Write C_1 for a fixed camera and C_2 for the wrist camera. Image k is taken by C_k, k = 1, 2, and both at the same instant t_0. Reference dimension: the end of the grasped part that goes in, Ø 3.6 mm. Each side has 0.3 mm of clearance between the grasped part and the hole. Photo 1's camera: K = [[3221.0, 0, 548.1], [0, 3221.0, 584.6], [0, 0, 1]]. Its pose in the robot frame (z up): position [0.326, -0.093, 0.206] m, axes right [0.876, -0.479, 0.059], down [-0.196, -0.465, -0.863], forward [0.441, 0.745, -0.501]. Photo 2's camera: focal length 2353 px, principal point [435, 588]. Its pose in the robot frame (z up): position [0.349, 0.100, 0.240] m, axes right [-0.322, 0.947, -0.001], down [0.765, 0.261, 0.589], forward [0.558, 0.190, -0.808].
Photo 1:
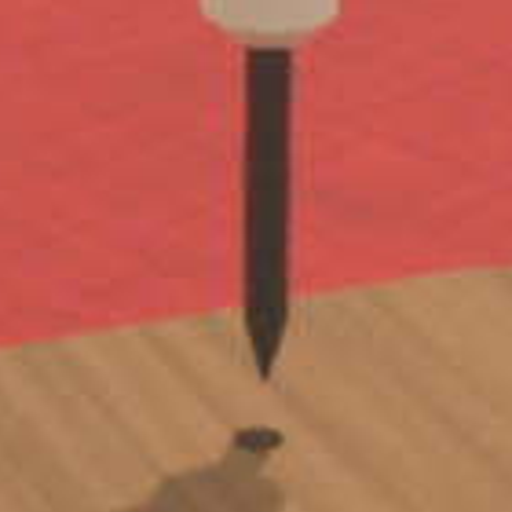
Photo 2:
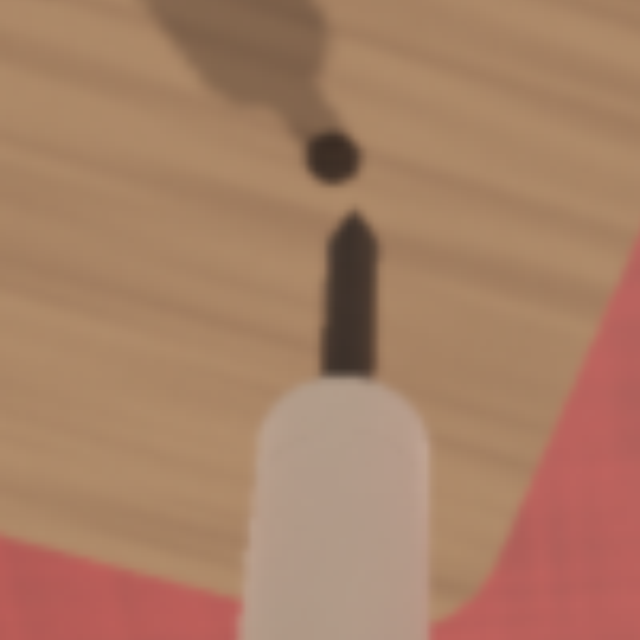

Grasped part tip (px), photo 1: [264, 380]
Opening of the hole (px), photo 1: [258, 439]
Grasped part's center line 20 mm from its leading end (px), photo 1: [267, 148]
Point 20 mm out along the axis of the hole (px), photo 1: [262, 209]
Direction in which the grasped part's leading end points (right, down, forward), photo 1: [-0.05, 0.87, 0.50]
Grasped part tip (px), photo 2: [355, 210]
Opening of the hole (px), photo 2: [333, 158]
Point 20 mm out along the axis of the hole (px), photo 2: [321, 294]
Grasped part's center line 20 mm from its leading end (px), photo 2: [348, 353]
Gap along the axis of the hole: 4.0 mm
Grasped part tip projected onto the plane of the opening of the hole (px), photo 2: [356, 185]
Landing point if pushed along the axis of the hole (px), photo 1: [264, 424]
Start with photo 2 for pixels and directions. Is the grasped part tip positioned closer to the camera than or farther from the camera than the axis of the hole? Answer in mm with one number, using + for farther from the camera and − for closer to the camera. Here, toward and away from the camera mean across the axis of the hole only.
2.0
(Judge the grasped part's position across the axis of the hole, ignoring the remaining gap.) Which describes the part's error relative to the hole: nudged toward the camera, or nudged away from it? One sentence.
It's nudged away from the camera.
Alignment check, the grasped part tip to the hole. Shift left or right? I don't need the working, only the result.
Left
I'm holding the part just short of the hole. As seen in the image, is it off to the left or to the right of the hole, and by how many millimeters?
To the right, 1.8 mm
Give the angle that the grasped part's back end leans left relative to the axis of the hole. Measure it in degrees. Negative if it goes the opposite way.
0
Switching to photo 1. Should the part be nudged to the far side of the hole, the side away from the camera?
No
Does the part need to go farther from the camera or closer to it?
Closer to the camera, by 2.7 mm.
